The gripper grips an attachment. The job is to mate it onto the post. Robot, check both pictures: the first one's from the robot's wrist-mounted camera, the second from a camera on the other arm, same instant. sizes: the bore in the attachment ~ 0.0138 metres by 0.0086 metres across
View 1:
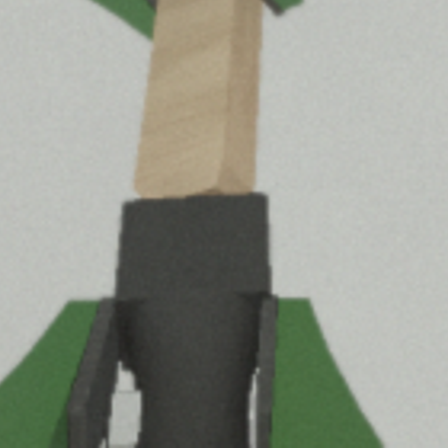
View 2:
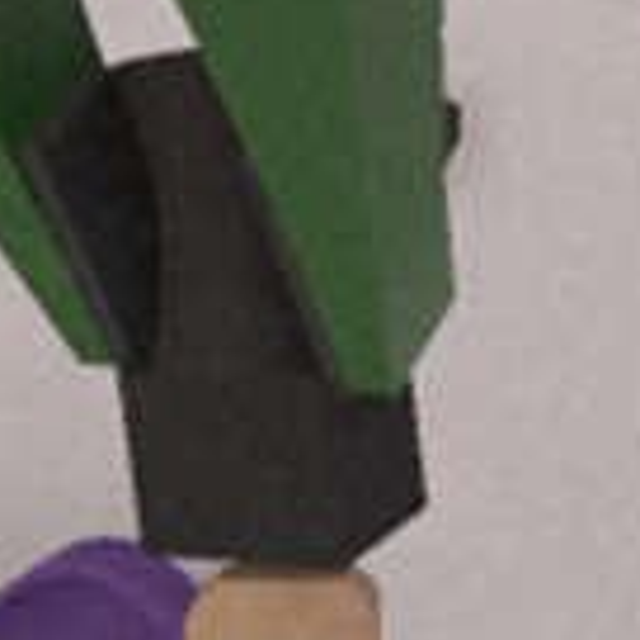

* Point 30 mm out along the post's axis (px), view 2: (283, 162)

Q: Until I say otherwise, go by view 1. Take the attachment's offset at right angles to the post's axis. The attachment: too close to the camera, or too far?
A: Too far

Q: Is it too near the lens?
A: No
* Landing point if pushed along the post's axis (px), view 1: (199, 211)
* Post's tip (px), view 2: (286, 571)

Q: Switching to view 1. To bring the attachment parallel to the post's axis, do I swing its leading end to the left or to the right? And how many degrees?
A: Right, 3 deg

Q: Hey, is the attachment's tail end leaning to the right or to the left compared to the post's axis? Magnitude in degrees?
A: Right, 3 deg
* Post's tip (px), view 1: (192, 205)
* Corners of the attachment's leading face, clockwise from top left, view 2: (136, 556), (237, 494), (433, 506), (343, 574)
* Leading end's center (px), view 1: (197, 229)
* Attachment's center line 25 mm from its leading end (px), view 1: (192, 427)
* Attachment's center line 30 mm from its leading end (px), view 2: (232, 133)

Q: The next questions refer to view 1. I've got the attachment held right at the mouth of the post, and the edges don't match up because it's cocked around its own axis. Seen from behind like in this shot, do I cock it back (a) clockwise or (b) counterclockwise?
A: b

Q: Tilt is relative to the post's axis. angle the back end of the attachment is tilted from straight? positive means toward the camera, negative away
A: +8°

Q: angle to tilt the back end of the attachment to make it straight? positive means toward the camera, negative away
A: -8°
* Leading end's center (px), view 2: (286, 531)
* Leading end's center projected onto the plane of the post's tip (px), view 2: (287, 565)

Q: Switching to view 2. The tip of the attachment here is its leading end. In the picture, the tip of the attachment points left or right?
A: right

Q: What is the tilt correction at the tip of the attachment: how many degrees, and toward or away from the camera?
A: 4° toward the camera

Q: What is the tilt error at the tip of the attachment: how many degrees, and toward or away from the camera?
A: 4° away from the camera
